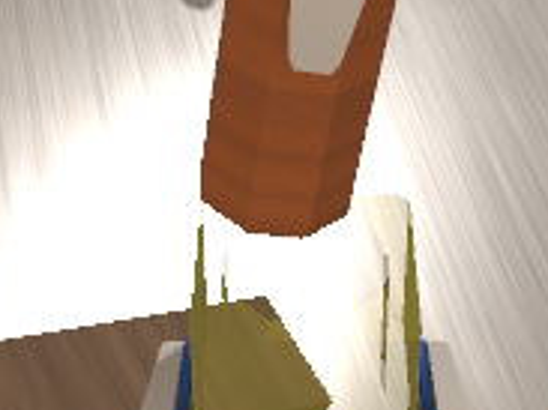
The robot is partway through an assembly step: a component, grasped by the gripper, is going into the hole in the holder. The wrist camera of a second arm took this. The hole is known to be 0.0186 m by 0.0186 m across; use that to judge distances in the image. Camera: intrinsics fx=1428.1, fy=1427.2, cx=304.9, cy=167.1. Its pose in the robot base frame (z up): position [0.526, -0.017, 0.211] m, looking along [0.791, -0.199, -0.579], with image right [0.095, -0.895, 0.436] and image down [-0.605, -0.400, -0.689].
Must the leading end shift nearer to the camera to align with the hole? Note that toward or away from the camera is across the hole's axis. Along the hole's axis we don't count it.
yes
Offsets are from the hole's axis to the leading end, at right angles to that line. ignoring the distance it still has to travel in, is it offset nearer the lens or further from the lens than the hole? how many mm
further from the lens, 1.2 mm
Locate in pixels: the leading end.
(271, 197)
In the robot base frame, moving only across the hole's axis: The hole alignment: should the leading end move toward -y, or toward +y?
-y
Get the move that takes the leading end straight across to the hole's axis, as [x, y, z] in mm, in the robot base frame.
[-0.8, -3.4, 1.7]
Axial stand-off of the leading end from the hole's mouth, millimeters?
8.6 mm
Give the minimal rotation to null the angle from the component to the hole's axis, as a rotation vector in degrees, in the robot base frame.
[-9, -3, 2]
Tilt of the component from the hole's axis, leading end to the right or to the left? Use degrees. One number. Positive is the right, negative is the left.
-9
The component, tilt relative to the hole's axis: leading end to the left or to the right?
left
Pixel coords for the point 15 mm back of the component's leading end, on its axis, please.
(293, 83)
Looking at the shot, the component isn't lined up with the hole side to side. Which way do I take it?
Right
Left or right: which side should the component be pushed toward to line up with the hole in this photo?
right
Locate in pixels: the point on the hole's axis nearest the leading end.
(305, 204)
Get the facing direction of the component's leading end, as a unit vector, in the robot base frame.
[-0.07, -0.29, -0.95]
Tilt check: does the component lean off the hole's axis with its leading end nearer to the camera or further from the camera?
nearer
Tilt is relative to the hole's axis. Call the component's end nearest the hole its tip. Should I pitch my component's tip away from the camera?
Yes.
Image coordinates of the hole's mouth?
(305, 263)
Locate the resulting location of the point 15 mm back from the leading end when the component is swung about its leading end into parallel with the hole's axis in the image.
(269, 85)
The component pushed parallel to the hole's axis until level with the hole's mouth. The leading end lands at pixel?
(272, 256)
